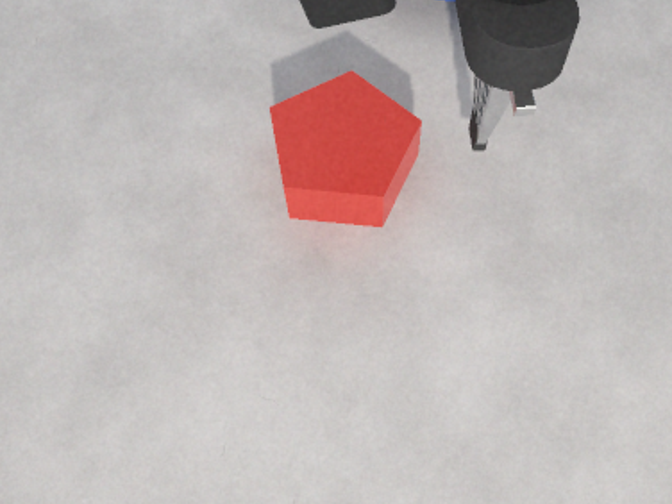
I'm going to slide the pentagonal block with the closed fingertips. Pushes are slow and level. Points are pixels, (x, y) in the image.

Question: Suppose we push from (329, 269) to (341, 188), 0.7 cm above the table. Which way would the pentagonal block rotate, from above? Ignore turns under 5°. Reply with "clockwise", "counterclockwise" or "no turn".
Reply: no turn
